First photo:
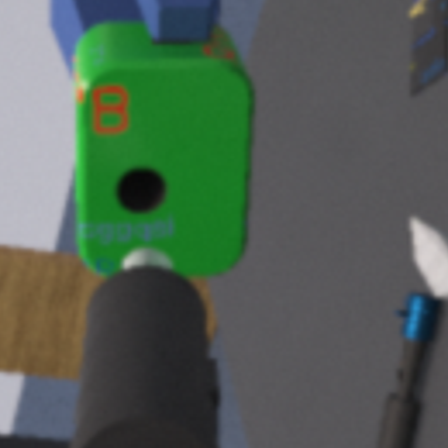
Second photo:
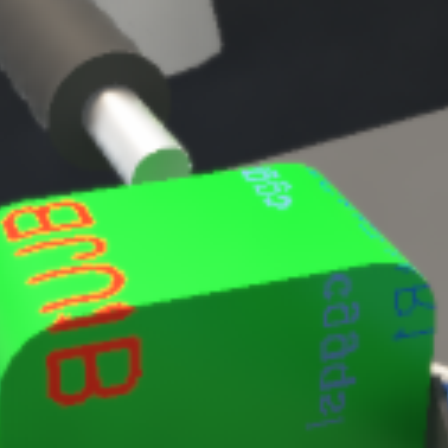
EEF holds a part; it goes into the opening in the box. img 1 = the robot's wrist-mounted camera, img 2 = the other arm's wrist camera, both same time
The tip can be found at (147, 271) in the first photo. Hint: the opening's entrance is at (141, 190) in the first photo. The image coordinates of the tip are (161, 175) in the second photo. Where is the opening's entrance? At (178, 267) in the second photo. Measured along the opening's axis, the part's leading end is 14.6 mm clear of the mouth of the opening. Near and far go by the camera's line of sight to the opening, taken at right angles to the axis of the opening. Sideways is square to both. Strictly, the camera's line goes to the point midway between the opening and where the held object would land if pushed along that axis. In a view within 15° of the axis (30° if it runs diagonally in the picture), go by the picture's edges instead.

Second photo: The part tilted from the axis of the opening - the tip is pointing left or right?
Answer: right
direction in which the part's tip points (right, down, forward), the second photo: [0.40, 0.40, -0.82]
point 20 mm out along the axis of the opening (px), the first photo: (153, 268)
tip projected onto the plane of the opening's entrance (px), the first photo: (138, 215)

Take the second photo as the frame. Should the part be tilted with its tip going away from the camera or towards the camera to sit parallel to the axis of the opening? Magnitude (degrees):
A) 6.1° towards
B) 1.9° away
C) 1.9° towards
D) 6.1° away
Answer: A

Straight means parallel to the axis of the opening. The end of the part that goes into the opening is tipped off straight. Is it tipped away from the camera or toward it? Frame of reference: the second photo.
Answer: away
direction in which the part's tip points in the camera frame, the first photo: [0.01, -0.37, 0.93]
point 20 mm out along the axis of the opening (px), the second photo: (108, 157)
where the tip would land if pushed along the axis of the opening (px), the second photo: (219, 256)
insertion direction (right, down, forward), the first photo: [-0.06, -0.44, 0.89]
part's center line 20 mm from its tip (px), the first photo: (146, 353)

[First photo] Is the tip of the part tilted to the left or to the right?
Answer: The tip is tilted to the right.

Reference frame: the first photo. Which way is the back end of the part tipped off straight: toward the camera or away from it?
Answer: The back end is tipped toward the camera.

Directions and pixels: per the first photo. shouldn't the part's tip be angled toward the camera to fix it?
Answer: yes
